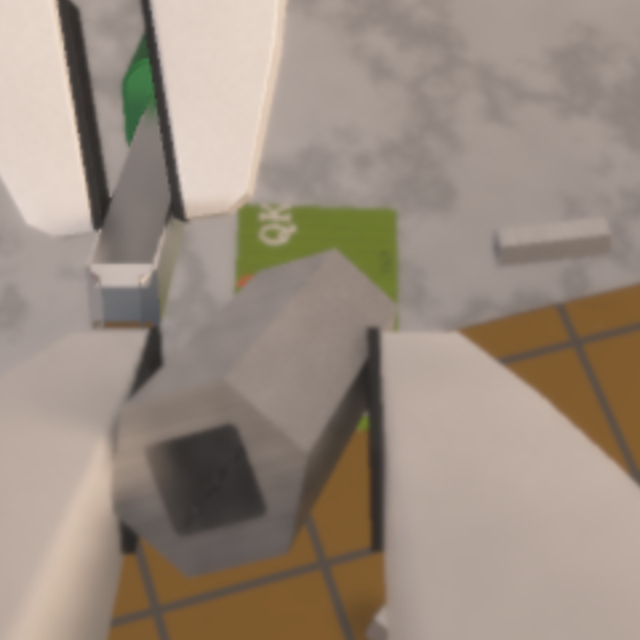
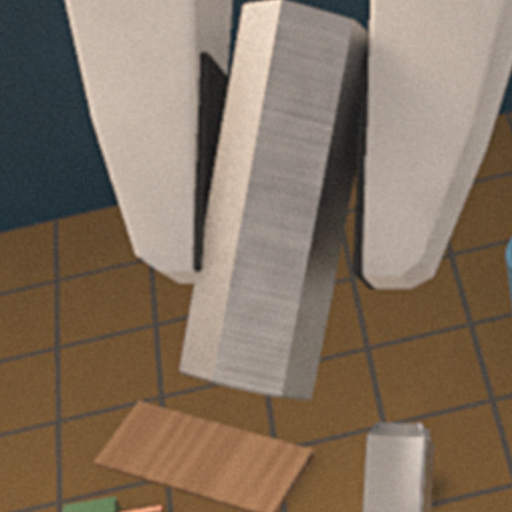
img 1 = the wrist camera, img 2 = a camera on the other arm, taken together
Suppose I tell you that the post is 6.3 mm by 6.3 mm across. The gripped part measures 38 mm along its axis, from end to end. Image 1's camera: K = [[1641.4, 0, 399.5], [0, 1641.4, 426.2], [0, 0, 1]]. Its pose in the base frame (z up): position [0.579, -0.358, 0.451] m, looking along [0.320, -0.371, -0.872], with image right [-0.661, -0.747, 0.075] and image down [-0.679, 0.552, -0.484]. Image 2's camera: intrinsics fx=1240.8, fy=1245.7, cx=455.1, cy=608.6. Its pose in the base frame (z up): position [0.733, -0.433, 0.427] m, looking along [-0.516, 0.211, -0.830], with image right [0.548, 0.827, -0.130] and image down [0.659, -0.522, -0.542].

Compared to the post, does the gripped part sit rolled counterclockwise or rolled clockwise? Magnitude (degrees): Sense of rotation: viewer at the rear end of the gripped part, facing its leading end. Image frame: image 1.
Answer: 19 degrees counterclockwise

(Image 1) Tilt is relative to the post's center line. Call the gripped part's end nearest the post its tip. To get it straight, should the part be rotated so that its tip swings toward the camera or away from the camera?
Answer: Toward the camera

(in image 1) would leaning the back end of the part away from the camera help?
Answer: yes

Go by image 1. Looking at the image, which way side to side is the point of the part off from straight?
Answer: Right

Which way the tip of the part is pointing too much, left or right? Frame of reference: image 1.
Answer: It points too much to the right.
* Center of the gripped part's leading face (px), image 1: [320, 327]
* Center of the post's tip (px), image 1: [121, 303]
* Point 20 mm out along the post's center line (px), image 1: [90, 407]
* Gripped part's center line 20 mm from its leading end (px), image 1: [268, 397]
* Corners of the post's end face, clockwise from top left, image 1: [89, 276], [148, 276], [152, 330], [94, 330]
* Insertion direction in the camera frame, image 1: [-0.03, -0.47, 0.88]
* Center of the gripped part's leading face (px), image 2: [245, 387]
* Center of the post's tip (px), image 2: [402, 425]
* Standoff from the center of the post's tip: 4 mm
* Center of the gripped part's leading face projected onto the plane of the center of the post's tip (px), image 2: [244, 420]
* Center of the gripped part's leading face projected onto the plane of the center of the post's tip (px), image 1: [321, 310]

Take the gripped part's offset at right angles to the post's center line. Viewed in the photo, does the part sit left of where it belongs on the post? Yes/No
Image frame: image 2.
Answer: Yes
